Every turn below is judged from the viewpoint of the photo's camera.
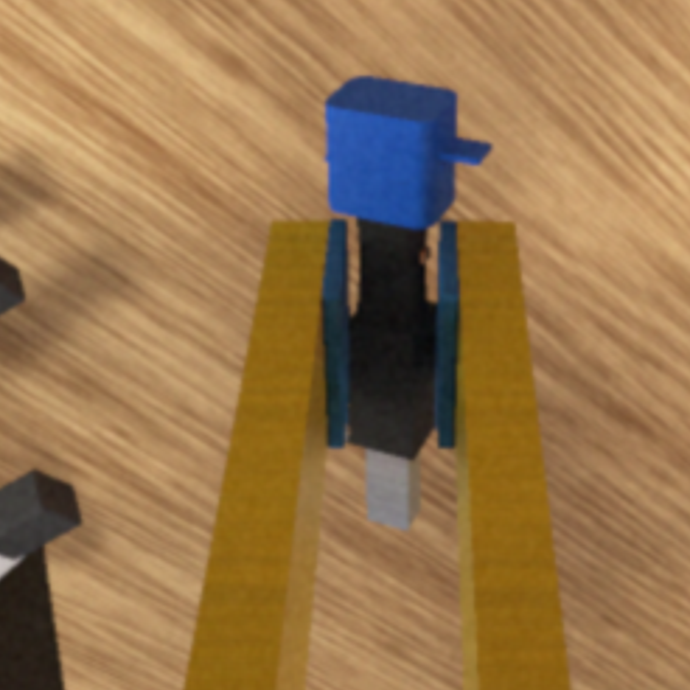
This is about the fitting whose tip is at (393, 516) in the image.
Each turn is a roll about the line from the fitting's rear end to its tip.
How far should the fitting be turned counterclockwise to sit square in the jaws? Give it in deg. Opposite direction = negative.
22

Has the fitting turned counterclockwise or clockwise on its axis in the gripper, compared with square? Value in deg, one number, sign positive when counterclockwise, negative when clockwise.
-22
